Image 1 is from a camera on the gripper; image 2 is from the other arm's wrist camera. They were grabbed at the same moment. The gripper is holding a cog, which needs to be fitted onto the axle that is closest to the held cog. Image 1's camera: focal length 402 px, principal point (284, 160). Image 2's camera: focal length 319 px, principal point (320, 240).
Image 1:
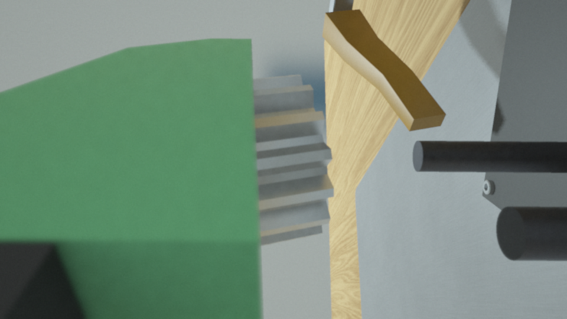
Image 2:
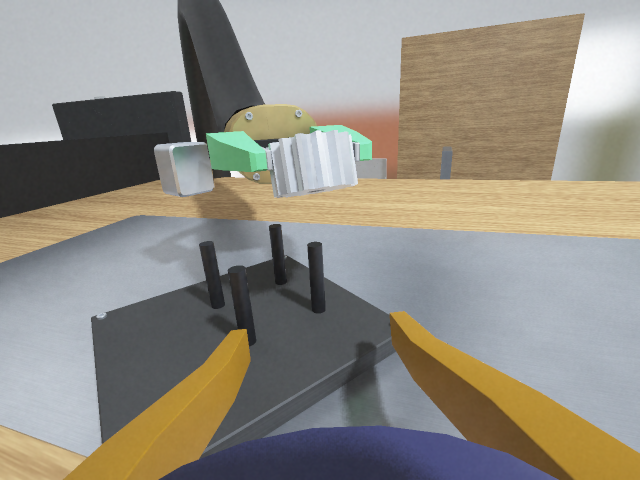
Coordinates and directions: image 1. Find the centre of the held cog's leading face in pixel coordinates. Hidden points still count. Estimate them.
(303, 155)
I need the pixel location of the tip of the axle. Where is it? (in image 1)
(417, 156)
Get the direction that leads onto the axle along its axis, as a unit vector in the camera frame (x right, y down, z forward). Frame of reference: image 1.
[1.00, 0.01, 0.00]
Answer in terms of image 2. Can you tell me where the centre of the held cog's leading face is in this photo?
(316, 191)
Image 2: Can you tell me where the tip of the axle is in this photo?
(314, 244)
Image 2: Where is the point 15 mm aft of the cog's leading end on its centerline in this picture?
(311, 159)
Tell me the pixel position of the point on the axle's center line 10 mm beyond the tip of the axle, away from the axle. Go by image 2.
(313, 226)
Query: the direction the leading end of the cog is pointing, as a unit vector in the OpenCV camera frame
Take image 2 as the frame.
[0.15, 0.98, 0.09]
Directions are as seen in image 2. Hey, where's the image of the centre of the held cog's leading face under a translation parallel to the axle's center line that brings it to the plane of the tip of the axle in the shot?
(319, 245)
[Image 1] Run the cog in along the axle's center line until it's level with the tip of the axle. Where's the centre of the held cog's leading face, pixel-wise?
(413, 156)
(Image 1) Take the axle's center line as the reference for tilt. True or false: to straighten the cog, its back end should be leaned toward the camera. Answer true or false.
false
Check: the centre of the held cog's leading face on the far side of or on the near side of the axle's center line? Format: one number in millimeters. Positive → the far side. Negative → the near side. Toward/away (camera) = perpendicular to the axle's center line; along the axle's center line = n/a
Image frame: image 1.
+3.1
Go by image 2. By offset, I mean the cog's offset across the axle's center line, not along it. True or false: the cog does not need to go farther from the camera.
False
